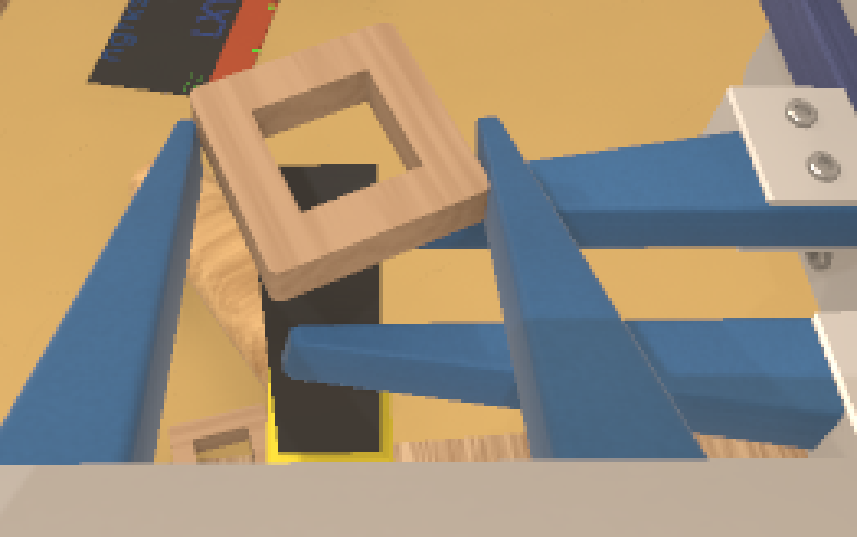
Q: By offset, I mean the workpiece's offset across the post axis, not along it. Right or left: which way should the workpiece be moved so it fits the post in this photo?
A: left
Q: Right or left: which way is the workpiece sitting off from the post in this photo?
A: right
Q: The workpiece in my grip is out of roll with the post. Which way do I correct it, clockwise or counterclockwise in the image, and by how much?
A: Clockwise, by 24°.
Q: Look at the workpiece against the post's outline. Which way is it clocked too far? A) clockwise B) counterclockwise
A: B
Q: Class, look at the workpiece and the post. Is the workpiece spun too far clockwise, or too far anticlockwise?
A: anticlockwise
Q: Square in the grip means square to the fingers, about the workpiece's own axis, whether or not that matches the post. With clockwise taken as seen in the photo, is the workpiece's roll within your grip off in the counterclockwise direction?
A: Yes
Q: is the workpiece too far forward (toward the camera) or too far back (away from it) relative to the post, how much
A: too far back, 1.2 mm
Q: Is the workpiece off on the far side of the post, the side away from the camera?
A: Yes
